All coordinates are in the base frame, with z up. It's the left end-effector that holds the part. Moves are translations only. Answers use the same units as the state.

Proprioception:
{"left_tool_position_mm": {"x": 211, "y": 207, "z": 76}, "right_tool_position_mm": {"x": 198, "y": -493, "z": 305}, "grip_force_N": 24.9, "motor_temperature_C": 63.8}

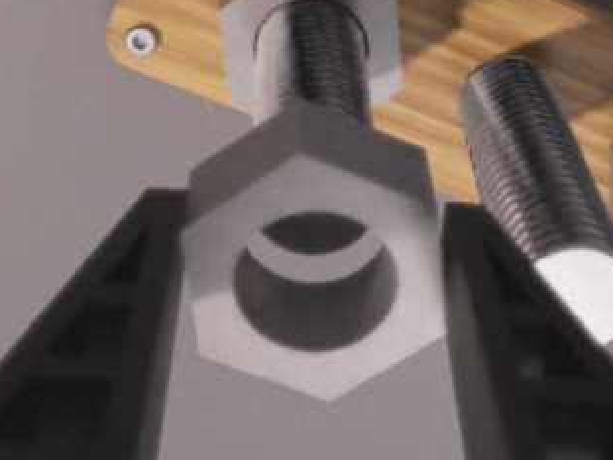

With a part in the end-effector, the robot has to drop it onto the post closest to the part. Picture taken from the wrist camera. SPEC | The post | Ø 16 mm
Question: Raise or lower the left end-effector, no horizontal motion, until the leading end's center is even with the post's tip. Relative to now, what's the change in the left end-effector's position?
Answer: {"x": 0, "y": 0, "z": -5}
